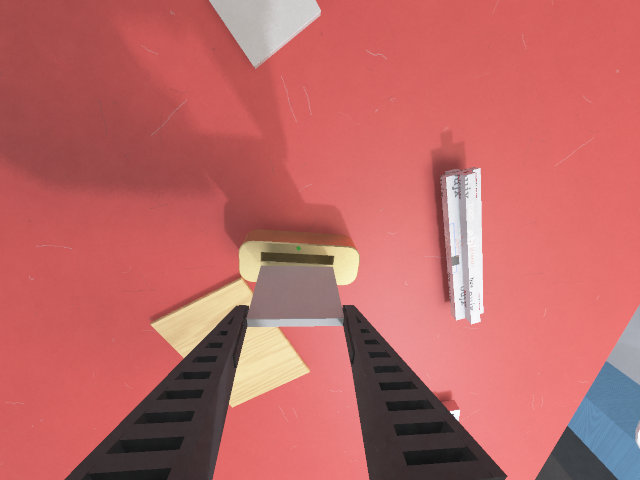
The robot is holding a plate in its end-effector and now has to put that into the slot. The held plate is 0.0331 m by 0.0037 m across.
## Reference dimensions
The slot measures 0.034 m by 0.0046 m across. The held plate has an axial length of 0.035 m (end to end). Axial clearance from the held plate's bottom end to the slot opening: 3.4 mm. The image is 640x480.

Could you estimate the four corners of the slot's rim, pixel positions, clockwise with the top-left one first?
(261, 252), (334, 256), (332, 264), (261, 261)
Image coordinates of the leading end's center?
(297, 269)
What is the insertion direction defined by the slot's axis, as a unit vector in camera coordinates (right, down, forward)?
[-0.10, -0.36, 0.93]
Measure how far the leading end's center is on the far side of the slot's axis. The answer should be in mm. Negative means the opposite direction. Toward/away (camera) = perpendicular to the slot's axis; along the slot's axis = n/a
3.9
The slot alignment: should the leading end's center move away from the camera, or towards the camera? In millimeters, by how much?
towards, 3.9 mm
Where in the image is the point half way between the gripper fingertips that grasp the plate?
(296, 310)
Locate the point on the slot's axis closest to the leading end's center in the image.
(297, 261)
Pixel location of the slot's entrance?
(297, 258)
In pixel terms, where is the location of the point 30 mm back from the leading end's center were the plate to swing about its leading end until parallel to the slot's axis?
(296, 308)
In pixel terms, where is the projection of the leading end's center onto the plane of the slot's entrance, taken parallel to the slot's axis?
(297, 266)
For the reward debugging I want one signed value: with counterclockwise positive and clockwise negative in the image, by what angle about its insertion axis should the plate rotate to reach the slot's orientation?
-2°
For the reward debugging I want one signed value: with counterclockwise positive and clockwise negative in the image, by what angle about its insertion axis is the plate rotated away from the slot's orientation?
2°
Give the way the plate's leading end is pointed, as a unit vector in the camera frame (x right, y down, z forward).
[-0.09, -0.43, 0.90]
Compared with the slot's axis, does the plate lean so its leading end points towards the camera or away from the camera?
towards
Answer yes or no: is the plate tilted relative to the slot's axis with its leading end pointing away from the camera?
no
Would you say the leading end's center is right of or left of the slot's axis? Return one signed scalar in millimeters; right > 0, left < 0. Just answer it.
-0.1
